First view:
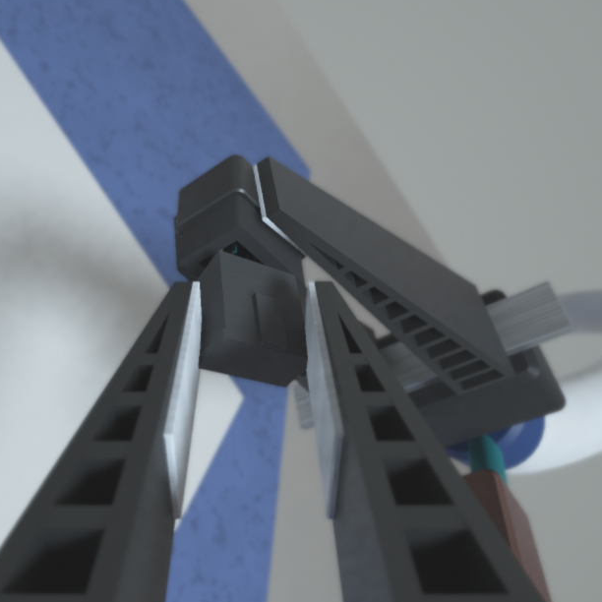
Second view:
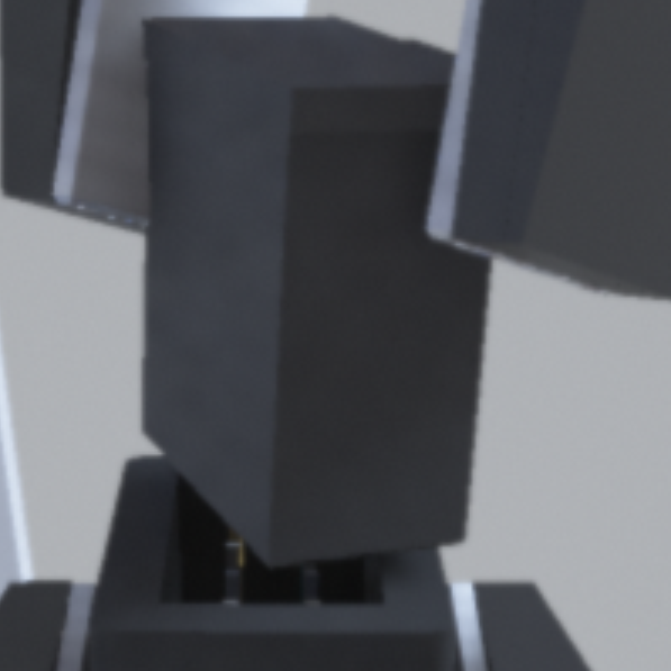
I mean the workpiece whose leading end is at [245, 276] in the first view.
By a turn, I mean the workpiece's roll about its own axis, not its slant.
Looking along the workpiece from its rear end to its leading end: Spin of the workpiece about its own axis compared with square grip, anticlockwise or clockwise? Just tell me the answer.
clockwise
